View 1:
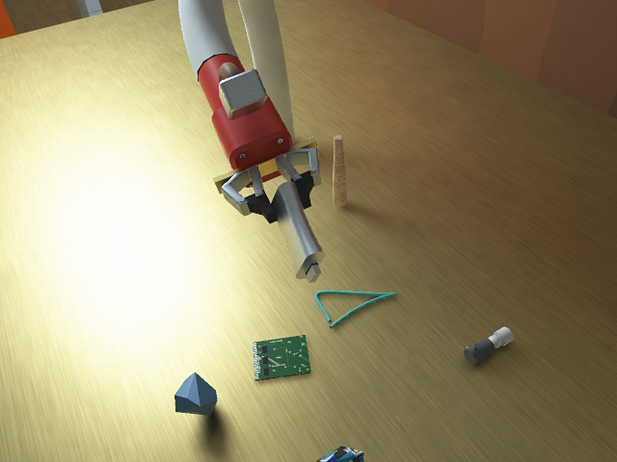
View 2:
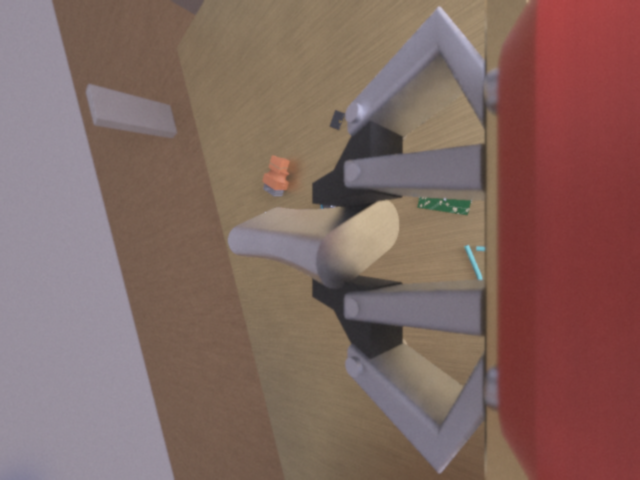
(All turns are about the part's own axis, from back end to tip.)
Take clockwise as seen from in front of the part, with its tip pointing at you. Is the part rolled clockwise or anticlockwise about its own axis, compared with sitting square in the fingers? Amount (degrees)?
27° clockwise
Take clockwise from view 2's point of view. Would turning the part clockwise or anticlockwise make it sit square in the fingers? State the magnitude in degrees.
27° clockwise
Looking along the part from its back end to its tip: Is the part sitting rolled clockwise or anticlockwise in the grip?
Anticlockwise
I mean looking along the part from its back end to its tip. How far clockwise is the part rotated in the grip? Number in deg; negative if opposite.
-27
